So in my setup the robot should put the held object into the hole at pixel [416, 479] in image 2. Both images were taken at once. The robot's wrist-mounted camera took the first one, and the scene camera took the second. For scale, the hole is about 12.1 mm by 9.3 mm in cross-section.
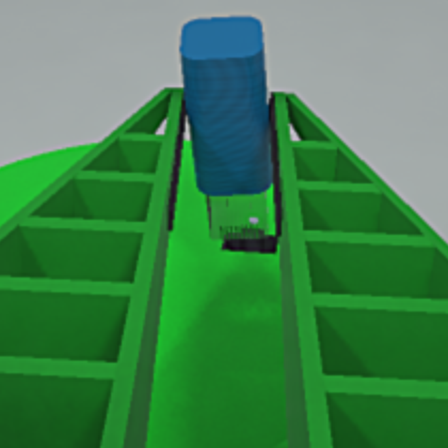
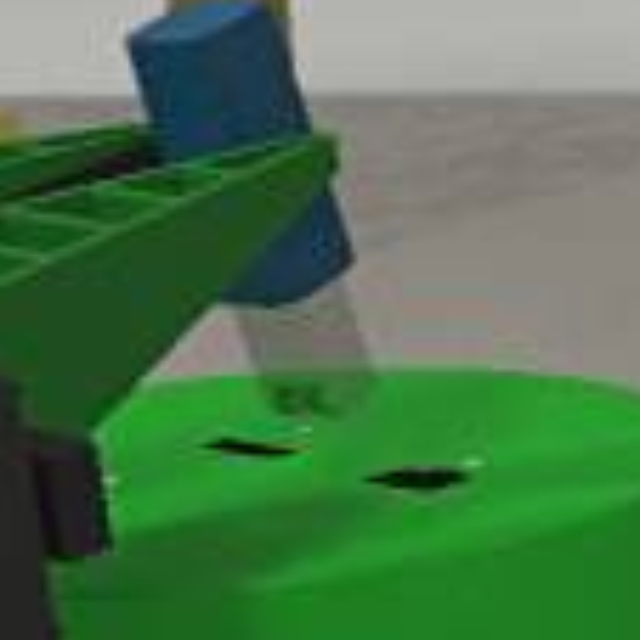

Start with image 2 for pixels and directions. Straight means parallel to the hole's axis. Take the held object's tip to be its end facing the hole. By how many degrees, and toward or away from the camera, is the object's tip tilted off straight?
9 degrees, away from the camera.
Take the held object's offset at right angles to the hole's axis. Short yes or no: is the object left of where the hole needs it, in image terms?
Yes
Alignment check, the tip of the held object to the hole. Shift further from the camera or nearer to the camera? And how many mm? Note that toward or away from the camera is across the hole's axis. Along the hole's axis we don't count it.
Further, 6.5 mm
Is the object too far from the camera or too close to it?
Too close to the camera, by 6.5 mm.
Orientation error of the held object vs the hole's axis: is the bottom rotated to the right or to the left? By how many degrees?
Right, 12 degrees
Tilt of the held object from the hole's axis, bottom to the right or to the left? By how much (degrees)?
Right, 12 degrees
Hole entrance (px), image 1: (250, 242)
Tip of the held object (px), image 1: (239, 227)
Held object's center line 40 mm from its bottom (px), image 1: (224, 68)
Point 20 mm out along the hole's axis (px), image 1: (248, 161)
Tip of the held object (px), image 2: (324, 403)
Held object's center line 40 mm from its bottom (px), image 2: (215, 77)
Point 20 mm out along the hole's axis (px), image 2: (401, 308)
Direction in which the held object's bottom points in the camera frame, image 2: [0.35, 0.88, 0.32]
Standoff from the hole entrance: 11.2 mm
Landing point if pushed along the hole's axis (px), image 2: (332, 500)
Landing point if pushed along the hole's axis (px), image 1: (241, 274)
